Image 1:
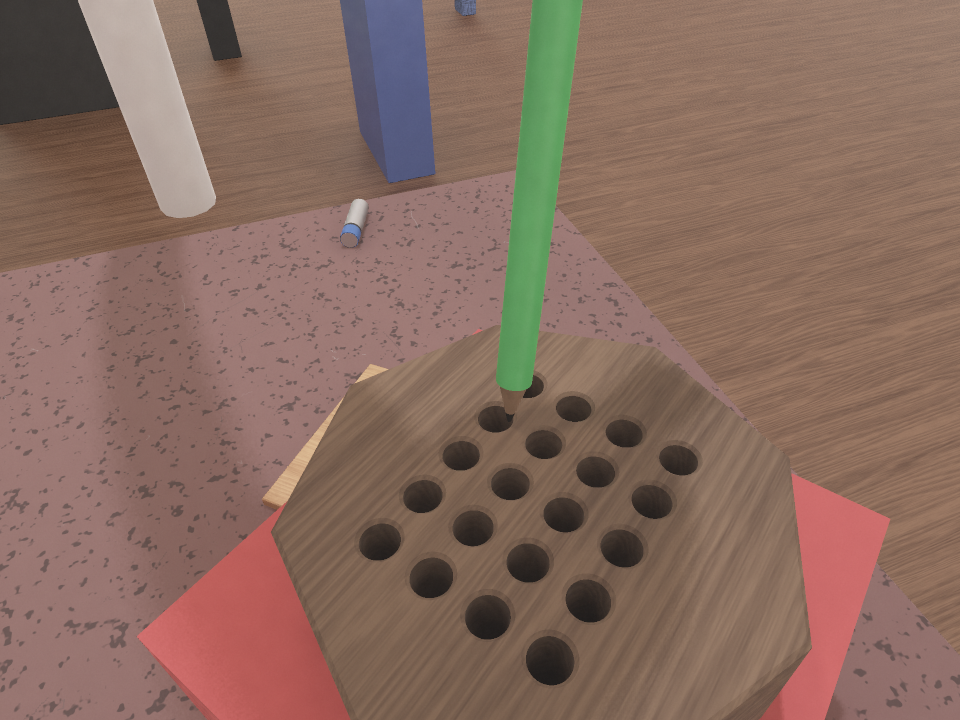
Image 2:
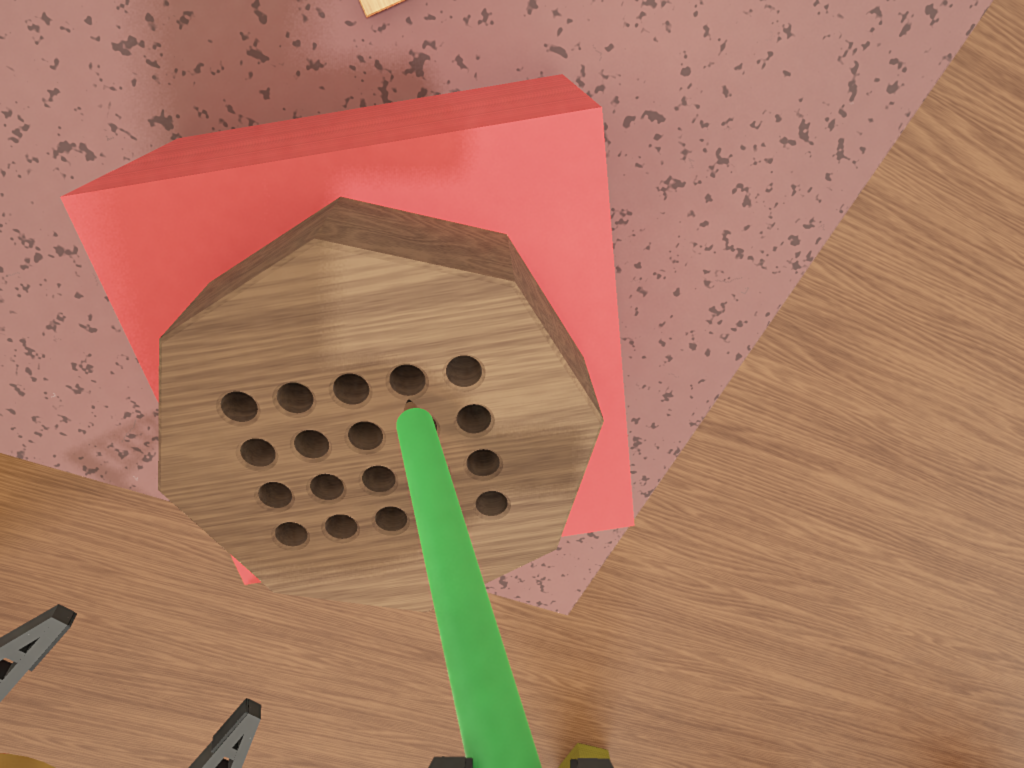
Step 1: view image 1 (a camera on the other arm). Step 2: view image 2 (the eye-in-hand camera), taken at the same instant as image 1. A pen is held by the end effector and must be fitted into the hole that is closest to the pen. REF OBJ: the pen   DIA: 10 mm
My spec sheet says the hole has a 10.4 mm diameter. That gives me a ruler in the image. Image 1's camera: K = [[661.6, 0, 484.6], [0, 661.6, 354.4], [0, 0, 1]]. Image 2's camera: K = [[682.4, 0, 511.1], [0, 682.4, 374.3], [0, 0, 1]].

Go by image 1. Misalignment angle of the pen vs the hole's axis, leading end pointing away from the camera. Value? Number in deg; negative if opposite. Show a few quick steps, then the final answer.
If it were straight, the pen would be seen about 41° from end-on
It's seen about 52° from end-on
Its rear end leans 52 - 41 = 11° away from the camera, so its leading end points towards the camera
=> -11

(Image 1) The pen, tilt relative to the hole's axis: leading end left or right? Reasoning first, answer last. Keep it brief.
Leading end at (509, 421)
50 mm back along its center line: (527, 259)
If it were straight, that would be at (510, 278)
The difference has a component of 18.4 px right
At about 4.2 px/mm, that's 18.4 / 4.2 = 4.4 mm
Its rear end leans asin(4.4 / 50) = 5° that way, so its leading end points left
=> Left

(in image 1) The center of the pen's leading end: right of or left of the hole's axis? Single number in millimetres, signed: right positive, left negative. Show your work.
Leading end at (509, 421), hole at (495, 416)
Gap along the axis ≈ 1.9 mm
Pushed straight in, it lands at (509, 425)
Its miss has a component of 13.5 px right
Scale that way ≈ 3.47 px/mm
Offset = 13.5 / 3.47 = 3.9 mm
=> +3.9

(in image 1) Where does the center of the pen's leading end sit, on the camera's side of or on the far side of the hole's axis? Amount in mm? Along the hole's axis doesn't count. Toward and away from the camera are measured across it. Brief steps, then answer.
Image 1: leading end at (509, 421), hole at (495, 416)
Image 2: leading end at (408, 401), hole at (407, 382)
Let g be the gap along the axis, d the offset away from image 1's camera, and s the offset to the right in image 1
s ≈ 3.9 mm
In image 1 it looks -1.3 mm out along the axis: 0.67 g + 0.74 d - 0.01 s = -1.3
In image 2 it looks 5.3 mm out along the axis: 0.5 g - 0.71 d + 0.49 s = 5.3
Solving: g = 1.9 mm, d = -3.4 mm
=> Camera's side, 3.4 mm
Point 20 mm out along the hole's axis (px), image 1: (495, 366)
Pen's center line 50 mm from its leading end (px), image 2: (435, 501)
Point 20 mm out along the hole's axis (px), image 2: (401, 420)
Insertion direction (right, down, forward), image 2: [-0.06, -0.49, 0.87]
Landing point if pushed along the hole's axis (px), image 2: (409, 397)

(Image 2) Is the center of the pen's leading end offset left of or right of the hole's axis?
Right

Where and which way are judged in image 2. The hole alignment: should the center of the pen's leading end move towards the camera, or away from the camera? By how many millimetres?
Towards, 5.0 mm

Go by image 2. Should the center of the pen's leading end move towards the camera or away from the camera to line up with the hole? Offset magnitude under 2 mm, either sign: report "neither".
Towards

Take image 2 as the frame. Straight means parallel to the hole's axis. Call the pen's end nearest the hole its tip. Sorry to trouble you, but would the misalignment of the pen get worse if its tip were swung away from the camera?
Yes
